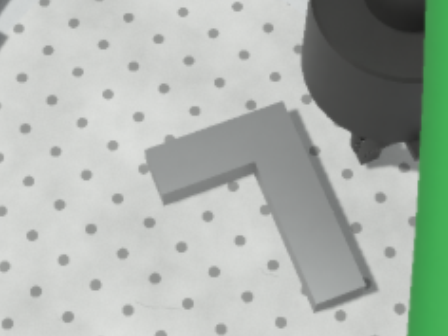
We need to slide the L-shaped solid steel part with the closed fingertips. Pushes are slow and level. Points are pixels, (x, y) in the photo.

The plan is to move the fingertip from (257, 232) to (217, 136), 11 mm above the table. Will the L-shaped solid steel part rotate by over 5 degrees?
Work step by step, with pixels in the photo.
In the photo, it goes mostly up.
The center of mass is at (266, 191).
The push's line passes left of the center of mass.
Pushing up, left of the center of mass, turns it clockwise.
Answer: Yes.
